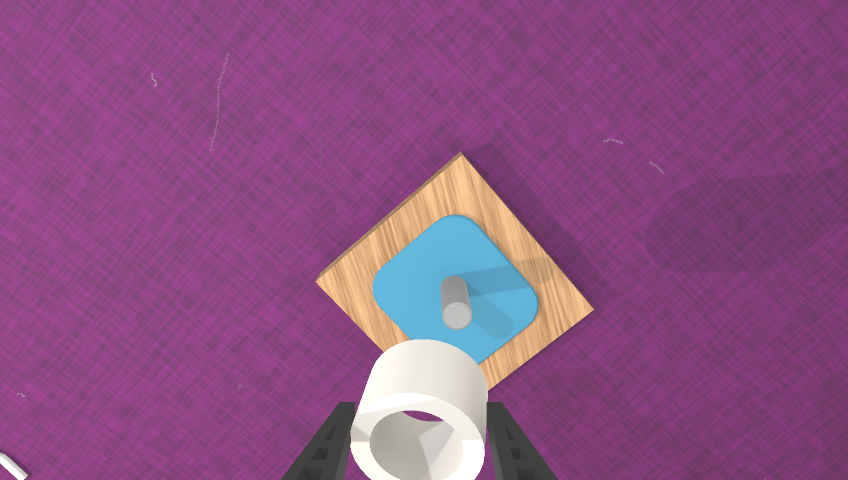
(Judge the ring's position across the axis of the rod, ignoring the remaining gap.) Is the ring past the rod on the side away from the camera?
No
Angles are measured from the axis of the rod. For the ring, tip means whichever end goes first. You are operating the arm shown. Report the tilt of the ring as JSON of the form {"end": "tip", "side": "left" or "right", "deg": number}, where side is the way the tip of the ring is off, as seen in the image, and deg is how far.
{"end": "tip", "side": "right", "deg": 8}
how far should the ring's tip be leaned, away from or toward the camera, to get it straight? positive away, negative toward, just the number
+9°
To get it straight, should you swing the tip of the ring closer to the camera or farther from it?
farther
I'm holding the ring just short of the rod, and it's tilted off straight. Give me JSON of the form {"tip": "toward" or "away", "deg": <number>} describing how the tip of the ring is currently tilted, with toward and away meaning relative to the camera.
{"tip": "toward", "deg": 9}
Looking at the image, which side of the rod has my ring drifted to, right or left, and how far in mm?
Left, 9.8 mm
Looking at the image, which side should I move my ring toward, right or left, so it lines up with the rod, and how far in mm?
Right, 9.8 mm
